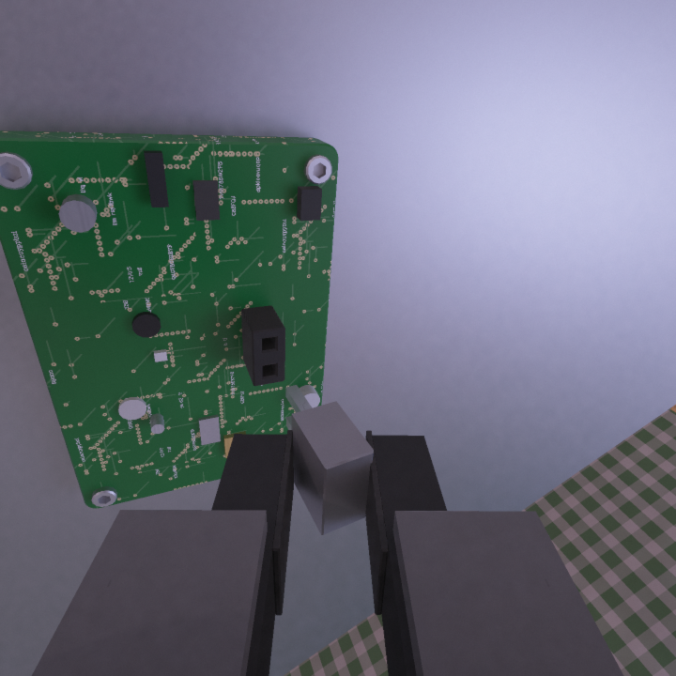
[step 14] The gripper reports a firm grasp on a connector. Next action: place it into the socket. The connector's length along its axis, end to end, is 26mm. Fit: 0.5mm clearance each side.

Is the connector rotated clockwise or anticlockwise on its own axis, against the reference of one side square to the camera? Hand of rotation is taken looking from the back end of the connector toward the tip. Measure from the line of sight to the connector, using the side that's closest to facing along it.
clockwise
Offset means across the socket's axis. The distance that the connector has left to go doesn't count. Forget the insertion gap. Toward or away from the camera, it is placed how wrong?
Too much toward the camera
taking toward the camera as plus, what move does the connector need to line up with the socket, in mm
-1.5 mm
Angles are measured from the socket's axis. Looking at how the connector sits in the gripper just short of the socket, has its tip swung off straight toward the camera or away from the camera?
Its tip has swung 2° toward the camera.
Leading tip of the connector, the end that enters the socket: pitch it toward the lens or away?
Away
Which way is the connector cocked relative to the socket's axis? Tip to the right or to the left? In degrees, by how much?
left, 5 deg
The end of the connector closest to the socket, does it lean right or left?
It leans left.
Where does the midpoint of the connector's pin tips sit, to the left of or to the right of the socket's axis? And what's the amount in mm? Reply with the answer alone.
left, 0.1 mm
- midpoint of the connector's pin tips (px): (291, 405)
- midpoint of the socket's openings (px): (269, 358)
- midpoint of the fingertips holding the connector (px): (328, 458)
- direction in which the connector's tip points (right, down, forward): [-0.45, -0.49, 0.75]
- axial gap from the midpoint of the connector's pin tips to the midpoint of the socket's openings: 20.6 mm
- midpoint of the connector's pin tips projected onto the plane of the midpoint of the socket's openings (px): (266, 354)
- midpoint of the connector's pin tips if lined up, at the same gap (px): (294, 409)
